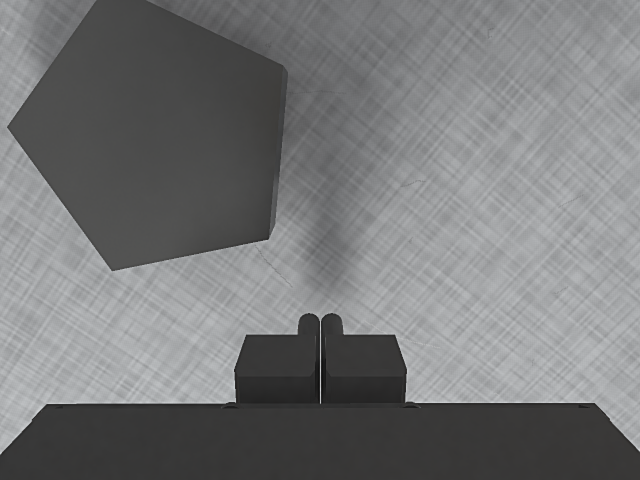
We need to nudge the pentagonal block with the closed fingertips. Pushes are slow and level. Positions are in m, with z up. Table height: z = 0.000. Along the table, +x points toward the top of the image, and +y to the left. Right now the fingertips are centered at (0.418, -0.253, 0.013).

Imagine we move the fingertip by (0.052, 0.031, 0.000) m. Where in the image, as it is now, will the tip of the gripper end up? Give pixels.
(206, 172)

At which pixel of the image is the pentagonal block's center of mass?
(167, 141)

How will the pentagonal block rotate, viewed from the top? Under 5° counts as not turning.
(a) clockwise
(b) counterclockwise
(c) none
b

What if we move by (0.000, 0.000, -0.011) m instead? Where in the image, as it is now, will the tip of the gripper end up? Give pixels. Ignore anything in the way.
(320, 329)
